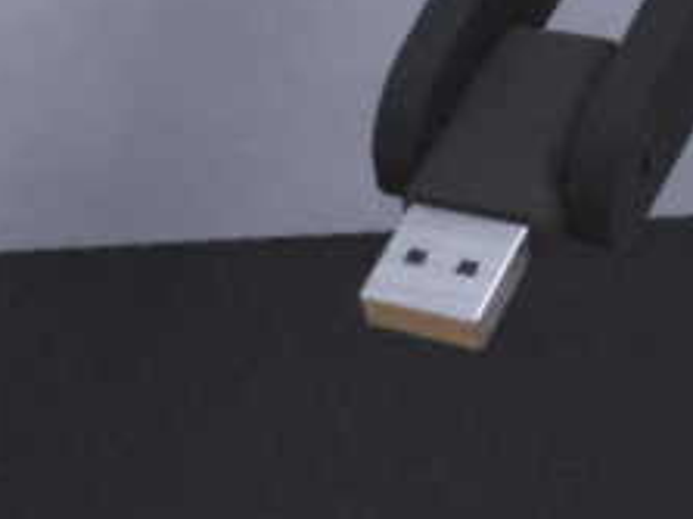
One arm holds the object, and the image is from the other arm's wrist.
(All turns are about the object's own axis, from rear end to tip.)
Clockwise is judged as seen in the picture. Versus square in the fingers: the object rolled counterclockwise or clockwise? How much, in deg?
counterclockwise, 3°
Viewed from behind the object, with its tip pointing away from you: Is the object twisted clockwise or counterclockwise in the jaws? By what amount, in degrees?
clockwise, 3°
